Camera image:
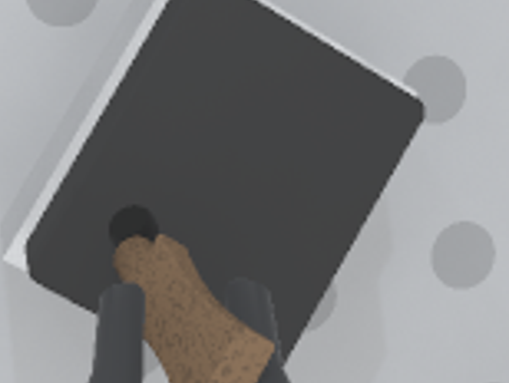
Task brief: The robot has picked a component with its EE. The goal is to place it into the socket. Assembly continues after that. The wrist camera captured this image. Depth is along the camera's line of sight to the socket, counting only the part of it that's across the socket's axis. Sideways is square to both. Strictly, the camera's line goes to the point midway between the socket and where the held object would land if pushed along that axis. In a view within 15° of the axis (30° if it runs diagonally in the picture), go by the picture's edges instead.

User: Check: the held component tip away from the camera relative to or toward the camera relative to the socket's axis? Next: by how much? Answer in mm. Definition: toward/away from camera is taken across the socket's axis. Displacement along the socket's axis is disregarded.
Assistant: Away, 4 mm

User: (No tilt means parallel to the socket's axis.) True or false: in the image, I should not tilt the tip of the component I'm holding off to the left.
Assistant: True

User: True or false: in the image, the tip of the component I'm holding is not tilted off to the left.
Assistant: False

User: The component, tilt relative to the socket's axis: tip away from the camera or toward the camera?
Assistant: Toward

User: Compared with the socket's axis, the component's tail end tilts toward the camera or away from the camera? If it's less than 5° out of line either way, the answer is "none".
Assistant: none
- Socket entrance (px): (133, 230)
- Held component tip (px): (134, 257)
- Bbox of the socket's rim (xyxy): [108, 205, 158, 255]
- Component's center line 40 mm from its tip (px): (215, 366)
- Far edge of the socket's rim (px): (144, 251)
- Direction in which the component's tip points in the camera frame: [-0.26, -0.06, 0.96]
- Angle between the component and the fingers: 20°
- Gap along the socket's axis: 0 mm
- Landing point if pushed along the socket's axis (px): (134, 256)
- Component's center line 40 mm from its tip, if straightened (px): (186, 360)
